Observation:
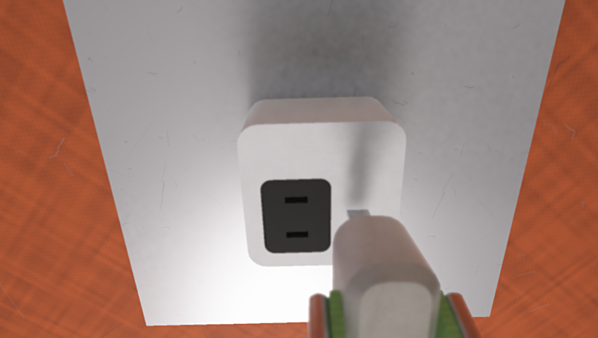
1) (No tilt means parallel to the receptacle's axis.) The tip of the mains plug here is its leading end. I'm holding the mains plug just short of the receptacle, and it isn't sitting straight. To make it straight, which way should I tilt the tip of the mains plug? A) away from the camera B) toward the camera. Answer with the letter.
B
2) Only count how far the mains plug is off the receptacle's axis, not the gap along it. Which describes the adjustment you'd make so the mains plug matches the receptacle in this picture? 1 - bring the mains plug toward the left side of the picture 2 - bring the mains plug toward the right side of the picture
1
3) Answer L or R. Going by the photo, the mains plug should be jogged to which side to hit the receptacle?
L
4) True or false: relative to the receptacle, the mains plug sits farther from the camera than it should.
True
